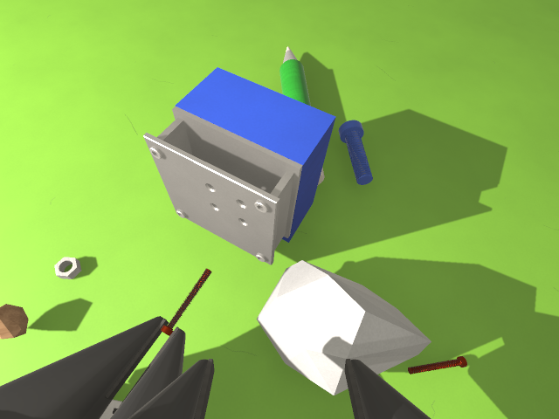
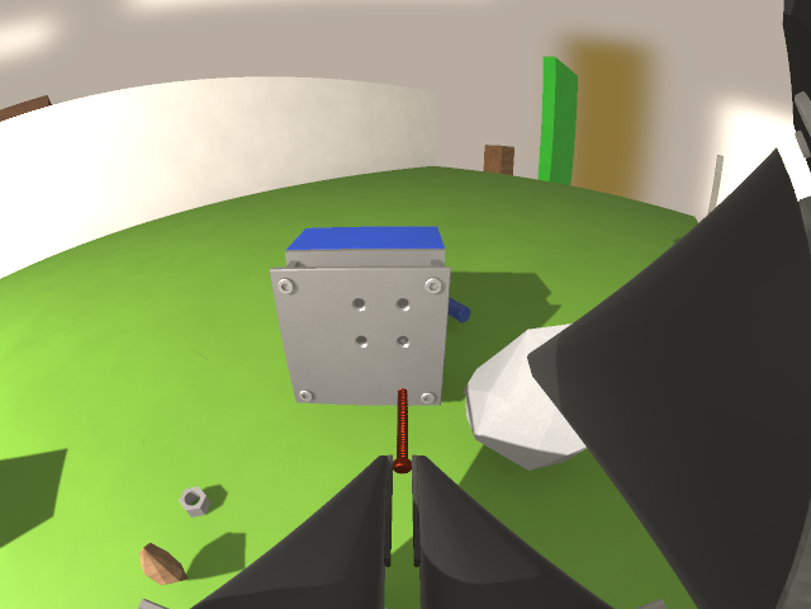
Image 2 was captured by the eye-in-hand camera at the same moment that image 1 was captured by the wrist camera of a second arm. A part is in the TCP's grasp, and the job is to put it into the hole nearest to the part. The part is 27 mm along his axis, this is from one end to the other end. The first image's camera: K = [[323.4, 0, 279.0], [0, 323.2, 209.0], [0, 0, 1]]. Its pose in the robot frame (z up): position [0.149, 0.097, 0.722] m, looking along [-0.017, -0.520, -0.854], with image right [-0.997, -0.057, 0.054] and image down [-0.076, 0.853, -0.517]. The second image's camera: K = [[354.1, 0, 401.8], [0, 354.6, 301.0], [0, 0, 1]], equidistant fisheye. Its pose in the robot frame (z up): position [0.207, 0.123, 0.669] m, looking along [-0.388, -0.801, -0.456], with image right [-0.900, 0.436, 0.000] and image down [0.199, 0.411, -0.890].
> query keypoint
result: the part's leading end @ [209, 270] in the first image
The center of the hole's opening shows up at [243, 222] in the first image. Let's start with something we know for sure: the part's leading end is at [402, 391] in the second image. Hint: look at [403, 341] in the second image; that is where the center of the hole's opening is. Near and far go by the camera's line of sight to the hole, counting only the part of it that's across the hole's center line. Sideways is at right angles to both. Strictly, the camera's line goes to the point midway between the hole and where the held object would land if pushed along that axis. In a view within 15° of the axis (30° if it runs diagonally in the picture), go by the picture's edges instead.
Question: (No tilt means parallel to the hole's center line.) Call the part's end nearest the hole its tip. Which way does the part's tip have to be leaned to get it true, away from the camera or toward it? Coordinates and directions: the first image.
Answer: Away
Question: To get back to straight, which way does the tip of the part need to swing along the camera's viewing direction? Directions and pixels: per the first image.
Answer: Away from the camera
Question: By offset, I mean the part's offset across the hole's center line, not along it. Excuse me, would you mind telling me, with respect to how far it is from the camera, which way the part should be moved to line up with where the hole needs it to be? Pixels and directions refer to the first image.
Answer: Nearer the camera
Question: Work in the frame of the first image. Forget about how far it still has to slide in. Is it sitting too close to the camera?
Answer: No
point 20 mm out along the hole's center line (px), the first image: [215, 259]
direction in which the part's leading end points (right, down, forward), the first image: [0.49, -0.77, 0.42]
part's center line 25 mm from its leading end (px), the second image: [402, 462]
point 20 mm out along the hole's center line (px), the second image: [403, 378]
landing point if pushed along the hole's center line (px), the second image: [402, 344]
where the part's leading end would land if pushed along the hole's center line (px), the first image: [242, 223]
